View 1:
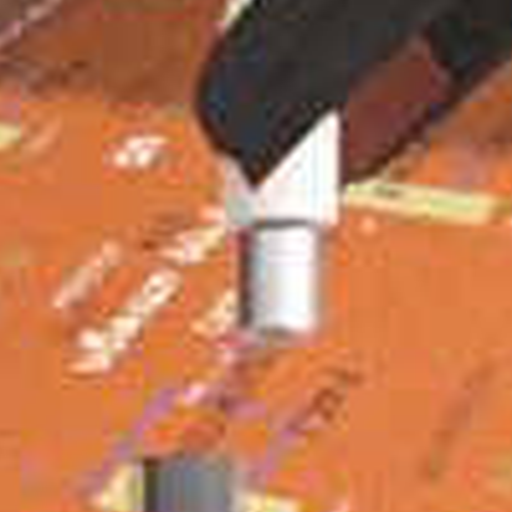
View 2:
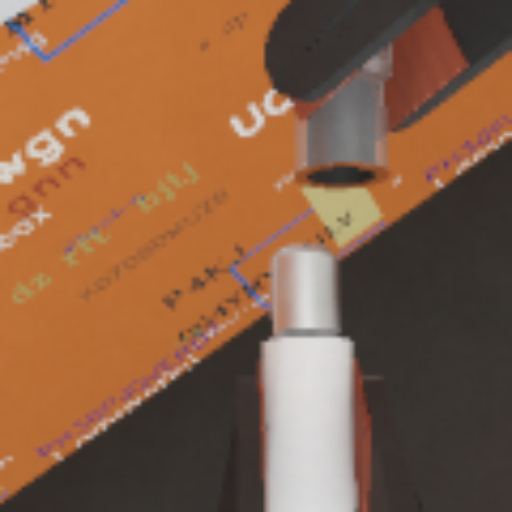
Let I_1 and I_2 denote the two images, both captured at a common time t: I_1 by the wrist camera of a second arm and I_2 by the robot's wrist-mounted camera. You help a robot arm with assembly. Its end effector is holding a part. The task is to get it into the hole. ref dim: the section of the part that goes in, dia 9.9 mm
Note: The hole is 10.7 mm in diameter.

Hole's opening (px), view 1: (187, 456)
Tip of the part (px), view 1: (278, 342)
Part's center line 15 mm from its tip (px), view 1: (278, 215)
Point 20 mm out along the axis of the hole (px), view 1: (188, 288)
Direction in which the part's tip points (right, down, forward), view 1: [0.00, 1.00, 0.03]
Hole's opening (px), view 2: (342, 176)
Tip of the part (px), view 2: (304, 249)
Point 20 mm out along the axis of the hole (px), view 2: (345, 302)
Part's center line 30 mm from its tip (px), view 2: (308, 453)
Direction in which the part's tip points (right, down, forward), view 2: [-0.02, -0.99, 0.15]
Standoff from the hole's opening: 13.5 mm
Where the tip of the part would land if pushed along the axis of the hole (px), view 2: (302, 161)
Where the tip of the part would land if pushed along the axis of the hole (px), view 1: (277, 456)

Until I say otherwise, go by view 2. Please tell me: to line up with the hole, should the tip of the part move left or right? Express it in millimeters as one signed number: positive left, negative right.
-6.0

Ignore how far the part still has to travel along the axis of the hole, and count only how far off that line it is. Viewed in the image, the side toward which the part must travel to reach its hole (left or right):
Right
